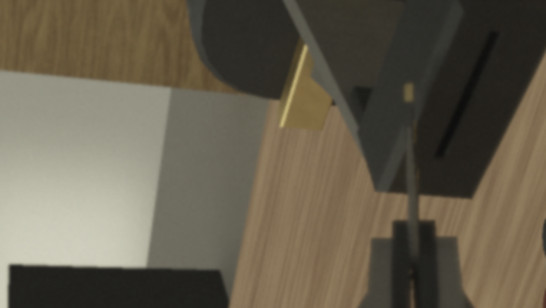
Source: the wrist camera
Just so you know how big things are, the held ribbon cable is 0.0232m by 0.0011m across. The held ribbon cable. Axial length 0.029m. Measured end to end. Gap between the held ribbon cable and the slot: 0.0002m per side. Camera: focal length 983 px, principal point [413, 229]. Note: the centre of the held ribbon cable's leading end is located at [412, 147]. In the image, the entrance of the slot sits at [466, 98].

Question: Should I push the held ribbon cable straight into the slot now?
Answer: Not yet. Tilt the held ribbon cable's back end 12° right and 7° away from the camera, pivoting on its leading end. Roll it 22° clockwise, as seen from its back end. Move the held ribbon cable 10.2 mm right and 4.0 mm toward the camera. Then slide it straight in.
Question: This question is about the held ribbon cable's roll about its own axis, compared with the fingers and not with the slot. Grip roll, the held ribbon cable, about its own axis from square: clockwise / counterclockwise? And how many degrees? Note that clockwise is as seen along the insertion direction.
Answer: 2° counterclockwise
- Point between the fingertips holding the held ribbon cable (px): [414, 253]
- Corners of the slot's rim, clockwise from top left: [491, 32], [501, 33], [443, 158], [434, 157]
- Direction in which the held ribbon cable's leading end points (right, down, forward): [-0.01, -0.69, 0.72]
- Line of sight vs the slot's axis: 43°
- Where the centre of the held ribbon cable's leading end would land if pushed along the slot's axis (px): [410, 142]
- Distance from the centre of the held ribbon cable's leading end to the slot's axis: 10.9 mm
